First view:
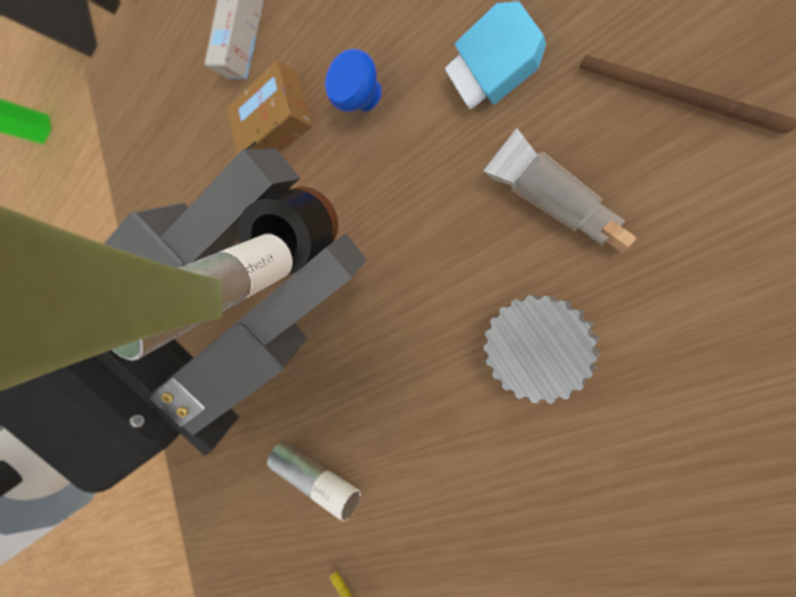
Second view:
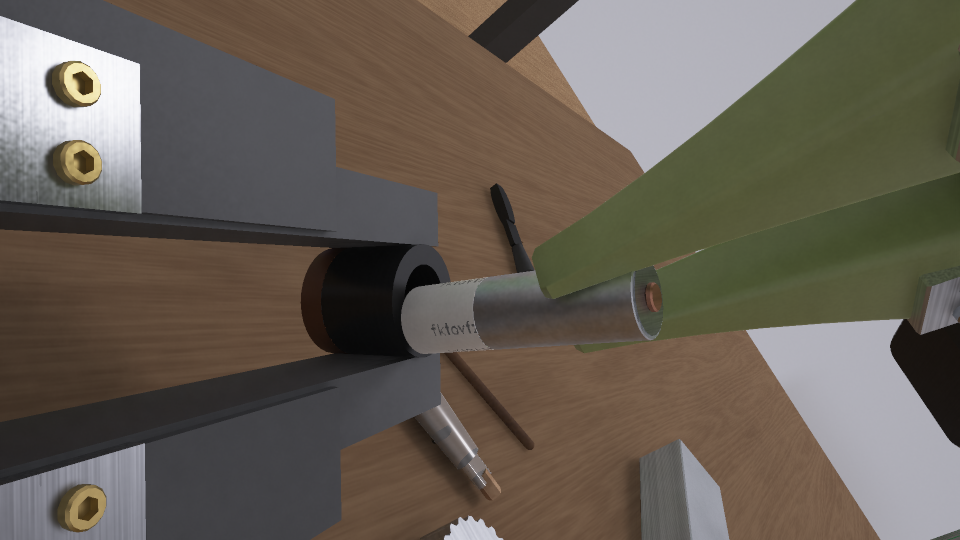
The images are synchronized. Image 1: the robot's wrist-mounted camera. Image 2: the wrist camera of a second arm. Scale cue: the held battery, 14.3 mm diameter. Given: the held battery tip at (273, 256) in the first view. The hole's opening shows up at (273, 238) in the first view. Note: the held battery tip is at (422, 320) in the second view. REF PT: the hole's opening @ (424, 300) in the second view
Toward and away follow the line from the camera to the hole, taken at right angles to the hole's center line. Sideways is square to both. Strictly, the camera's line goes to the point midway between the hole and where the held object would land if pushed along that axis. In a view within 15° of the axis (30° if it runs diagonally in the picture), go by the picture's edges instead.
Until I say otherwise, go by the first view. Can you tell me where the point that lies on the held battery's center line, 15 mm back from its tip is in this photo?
(239, 272)
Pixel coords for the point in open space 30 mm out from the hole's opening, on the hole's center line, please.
(211, 273)
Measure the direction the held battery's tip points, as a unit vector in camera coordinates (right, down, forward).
[0.38, -0.40, 0.83]
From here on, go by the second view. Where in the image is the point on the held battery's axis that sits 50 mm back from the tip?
(649, 297)
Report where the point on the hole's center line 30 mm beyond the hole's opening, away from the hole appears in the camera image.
(554, 301)
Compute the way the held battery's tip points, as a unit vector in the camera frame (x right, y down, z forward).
[-0.82, 0.12, 0.57]
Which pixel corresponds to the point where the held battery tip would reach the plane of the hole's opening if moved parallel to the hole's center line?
(416, 320)
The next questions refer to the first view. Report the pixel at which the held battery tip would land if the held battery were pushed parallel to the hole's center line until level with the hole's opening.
(276, 254)
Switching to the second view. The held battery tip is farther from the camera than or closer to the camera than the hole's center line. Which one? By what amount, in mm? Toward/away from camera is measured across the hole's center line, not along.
Closer, 3.0 mm
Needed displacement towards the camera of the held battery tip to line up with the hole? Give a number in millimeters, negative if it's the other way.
-3.0
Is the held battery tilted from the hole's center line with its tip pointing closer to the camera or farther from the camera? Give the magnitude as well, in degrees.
Farther, 8°
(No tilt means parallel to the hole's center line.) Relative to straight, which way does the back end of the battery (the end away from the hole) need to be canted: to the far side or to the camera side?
Far side
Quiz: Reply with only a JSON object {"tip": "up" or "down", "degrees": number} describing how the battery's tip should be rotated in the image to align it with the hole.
{"tip": "up", "degrees": 5}
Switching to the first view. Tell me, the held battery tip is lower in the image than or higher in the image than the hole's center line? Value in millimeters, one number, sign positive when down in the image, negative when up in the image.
4.5
